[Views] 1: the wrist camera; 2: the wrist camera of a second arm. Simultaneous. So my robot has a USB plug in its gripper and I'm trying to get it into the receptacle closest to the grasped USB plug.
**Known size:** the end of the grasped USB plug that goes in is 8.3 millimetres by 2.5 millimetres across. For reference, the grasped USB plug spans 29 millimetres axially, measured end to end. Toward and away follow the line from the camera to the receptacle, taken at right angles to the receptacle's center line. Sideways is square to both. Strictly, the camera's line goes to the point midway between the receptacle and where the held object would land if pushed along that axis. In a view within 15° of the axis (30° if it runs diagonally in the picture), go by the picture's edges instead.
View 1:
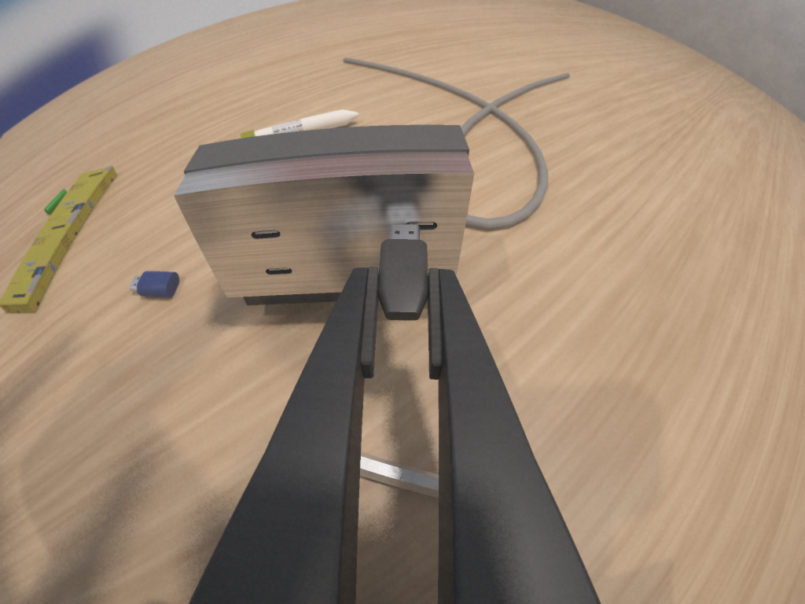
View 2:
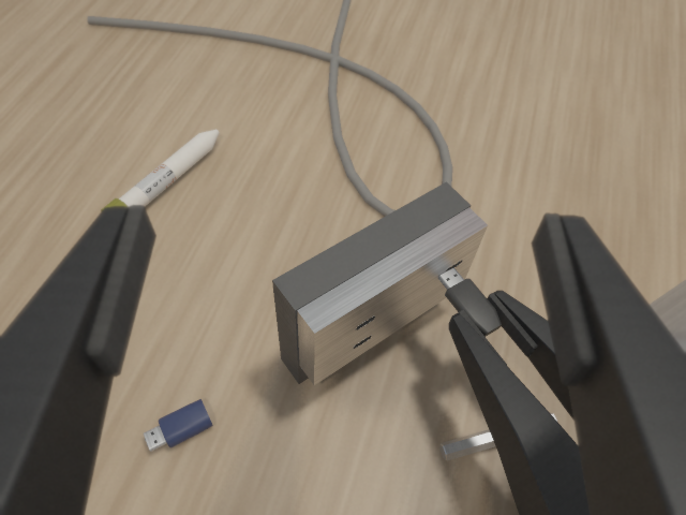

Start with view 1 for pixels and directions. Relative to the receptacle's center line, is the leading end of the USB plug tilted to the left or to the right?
Right
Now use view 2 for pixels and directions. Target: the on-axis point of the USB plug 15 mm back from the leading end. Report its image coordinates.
[469, 302]
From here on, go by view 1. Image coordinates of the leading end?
[404, 227]
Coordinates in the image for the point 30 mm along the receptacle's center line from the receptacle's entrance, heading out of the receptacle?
[433, 318]
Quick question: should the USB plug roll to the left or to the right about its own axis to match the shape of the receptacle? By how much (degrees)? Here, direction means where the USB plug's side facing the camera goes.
0°
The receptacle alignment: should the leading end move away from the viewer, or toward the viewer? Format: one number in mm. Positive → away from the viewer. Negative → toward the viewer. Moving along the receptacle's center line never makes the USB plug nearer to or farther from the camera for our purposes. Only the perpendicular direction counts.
+0.7
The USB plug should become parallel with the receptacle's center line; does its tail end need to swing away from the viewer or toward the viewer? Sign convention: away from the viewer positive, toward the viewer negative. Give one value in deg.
0
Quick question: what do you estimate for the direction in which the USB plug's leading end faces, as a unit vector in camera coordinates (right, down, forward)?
[0.02, -0.81, 0.58]
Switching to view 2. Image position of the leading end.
[445, 272]
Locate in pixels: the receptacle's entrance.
[454, 266]
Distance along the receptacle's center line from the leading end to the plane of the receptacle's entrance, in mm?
0.5 mm
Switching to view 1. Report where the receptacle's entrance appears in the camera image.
[421, 226]
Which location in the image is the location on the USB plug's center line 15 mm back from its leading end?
[403, 269]
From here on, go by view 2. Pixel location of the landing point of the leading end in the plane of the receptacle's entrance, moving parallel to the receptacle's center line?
[445, 271]
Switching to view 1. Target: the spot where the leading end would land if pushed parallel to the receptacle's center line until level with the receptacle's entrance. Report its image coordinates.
[404, 226]
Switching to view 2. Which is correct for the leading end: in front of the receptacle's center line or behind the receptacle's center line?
In front
